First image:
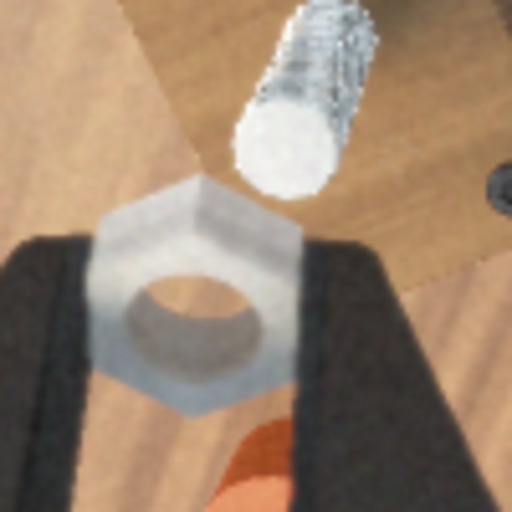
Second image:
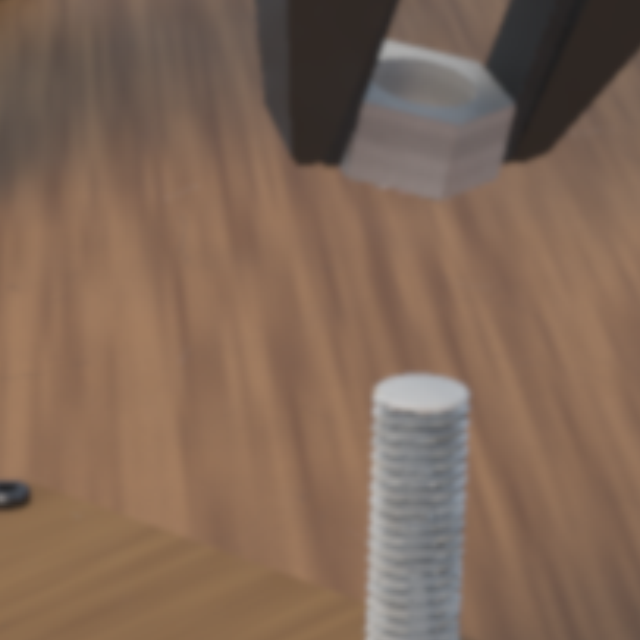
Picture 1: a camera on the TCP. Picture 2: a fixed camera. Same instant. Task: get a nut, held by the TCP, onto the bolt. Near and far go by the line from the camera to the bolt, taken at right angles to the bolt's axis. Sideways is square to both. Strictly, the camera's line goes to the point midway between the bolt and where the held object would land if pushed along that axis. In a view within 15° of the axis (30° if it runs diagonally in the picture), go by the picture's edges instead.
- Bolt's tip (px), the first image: (285, 151)
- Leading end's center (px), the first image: (202, 265)
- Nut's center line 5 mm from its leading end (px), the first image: (195, 312)
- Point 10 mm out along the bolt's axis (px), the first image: (265, 200)
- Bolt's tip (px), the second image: (421, 390)
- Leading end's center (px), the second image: (405, 159)
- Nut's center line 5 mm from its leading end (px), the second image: (417, 102)
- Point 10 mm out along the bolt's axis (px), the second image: (426, 273)
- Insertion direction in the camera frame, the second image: [-0.05, 0.95, 0.29]
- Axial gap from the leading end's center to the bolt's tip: 19.9 mm
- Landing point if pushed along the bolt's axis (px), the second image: (396, 397)
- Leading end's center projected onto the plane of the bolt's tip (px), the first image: (249, 159)
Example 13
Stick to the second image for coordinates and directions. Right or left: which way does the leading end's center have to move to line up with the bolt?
Right
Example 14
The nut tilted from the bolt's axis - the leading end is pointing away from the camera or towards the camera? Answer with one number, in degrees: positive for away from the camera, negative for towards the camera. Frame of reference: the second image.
9
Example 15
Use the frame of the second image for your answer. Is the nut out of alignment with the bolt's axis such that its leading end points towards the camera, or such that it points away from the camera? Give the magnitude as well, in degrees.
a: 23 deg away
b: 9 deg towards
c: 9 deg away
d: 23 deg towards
c
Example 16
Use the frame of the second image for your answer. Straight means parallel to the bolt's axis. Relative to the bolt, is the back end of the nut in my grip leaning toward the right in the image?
Yes
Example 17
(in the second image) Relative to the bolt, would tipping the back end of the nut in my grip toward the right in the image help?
No
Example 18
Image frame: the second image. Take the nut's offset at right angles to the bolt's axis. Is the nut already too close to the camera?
Yes
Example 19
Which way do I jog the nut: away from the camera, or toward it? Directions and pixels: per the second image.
away
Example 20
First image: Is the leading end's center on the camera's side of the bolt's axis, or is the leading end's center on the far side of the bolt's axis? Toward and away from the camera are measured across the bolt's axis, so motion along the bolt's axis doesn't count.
Far side
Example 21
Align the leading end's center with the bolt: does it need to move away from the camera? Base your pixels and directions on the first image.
No
